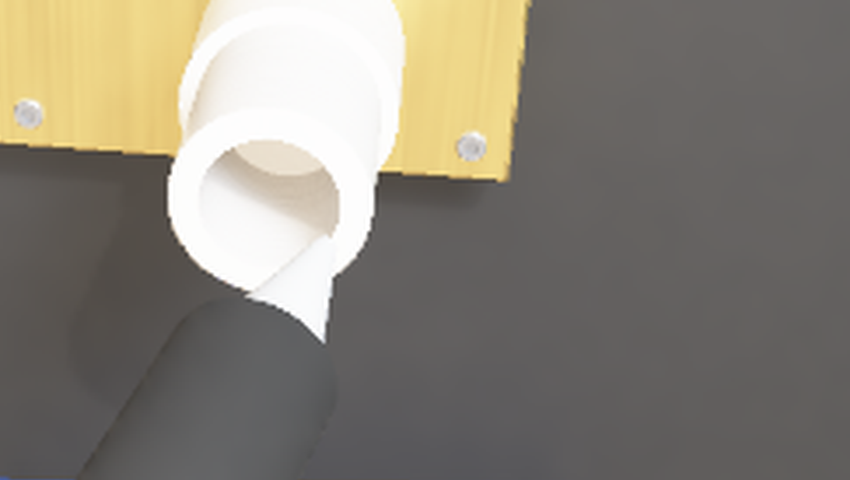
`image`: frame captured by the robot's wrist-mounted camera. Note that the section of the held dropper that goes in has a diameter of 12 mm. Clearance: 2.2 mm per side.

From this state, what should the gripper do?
Tilt the held dropper's rear end 12° right and 3° to the near side, pivoting on its tip. Move the held dropper 7 mm left and 6 mm to the far side. Then guide it straight in.
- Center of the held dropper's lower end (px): (325, 246)
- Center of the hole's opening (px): (269, 205)
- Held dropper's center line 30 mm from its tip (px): (234, 404)
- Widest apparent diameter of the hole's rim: 144 px
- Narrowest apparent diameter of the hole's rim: 128 px
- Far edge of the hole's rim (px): (258, 267)
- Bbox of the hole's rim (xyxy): [198, 139, 340, 268]
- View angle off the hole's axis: 28°
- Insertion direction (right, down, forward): [0.10, -0.56, 0.82]
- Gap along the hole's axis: 18 mm
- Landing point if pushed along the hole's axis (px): (337, 168)
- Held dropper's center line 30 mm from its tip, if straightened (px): (302, 405)
